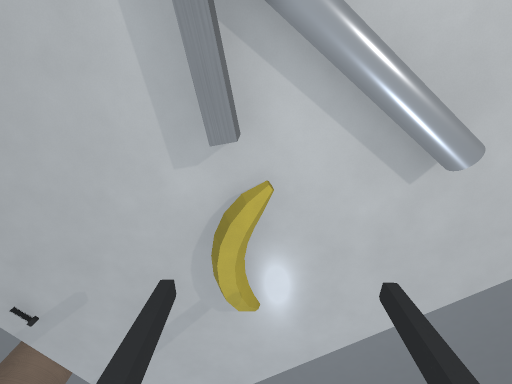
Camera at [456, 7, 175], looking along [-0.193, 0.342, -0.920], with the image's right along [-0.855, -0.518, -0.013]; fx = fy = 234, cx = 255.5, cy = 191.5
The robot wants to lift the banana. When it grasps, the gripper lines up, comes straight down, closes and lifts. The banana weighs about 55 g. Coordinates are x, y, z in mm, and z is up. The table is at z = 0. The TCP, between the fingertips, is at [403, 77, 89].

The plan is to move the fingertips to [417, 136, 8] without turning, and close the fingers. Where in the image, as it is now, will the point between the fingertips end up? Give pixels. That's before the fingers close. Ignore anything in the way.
[221, 253]

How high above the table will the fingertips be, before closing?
8 mm

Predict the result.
It's held firmly, and lifts cleanly.
